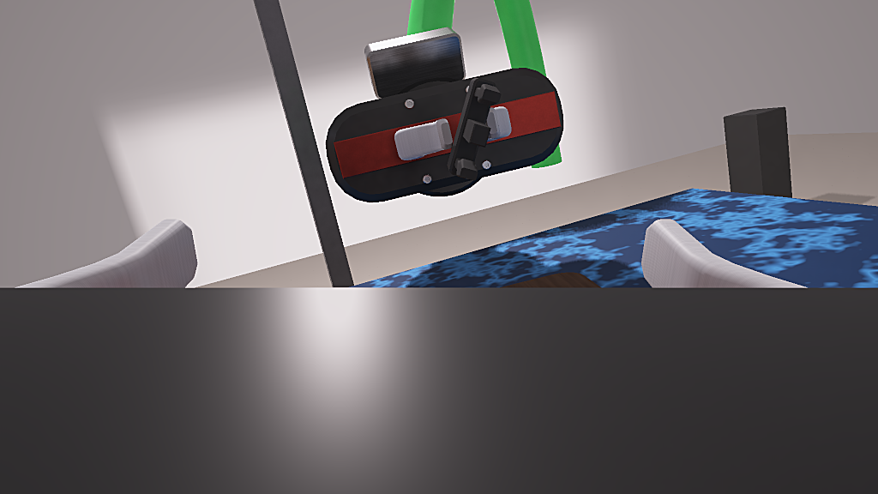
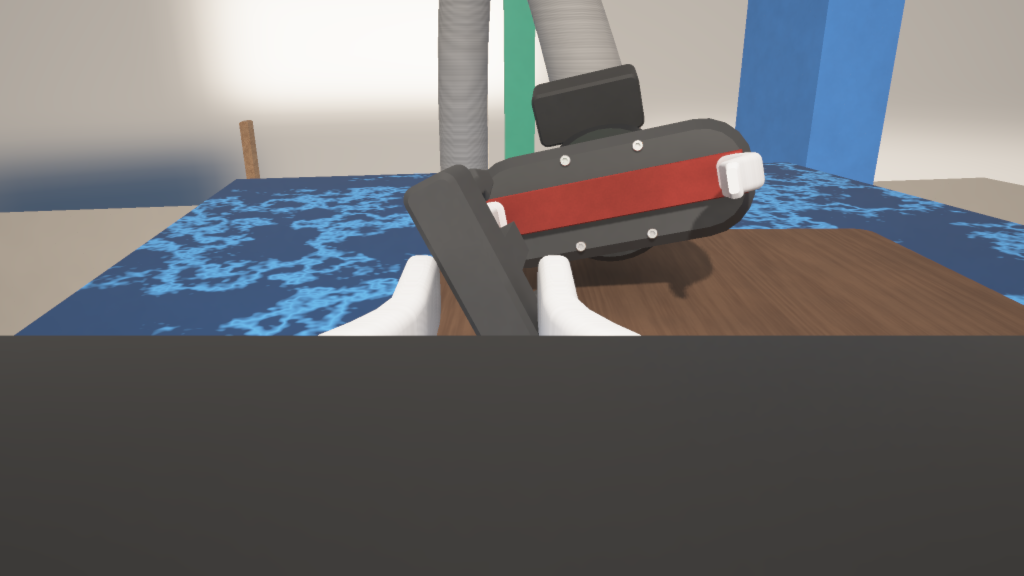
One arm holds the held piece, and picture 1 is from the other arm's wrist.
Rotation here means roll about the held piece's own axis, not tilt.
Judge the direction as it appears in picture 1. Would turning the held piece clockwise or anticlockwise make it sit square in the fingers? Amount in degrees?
Anticlockwise, 28°
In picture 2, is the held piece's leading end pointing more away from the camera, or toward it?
Away
